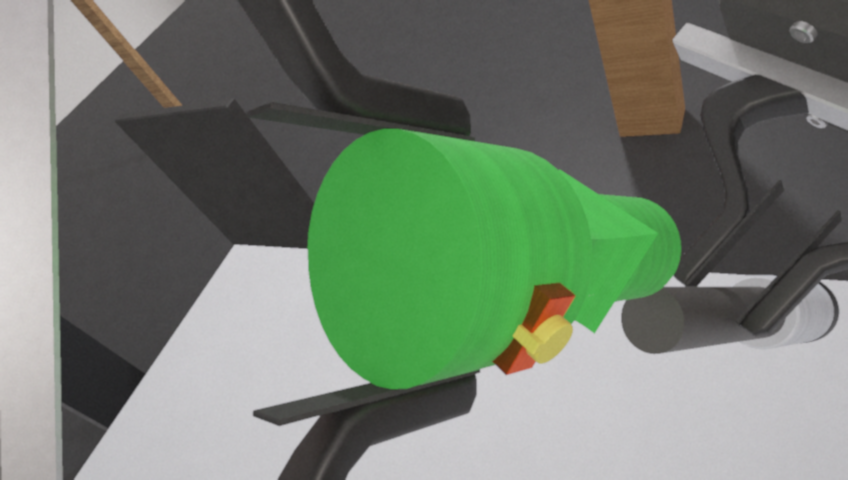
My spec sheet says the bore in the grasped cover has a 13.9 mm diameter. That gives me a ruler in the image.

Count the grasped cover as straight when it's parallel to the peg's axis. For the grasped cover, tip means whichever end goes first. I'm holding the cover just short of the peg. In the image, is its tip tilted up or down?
Up
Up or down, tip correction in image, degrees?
Down 4°
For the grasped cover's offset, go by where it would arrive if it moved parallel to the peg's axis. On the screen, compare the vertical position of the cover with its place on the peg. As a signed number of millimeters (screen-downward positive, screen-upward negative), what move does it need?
+13.6 mm
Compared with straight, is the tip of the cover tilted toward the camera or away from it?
The tip is tilted 4° away from the camera.
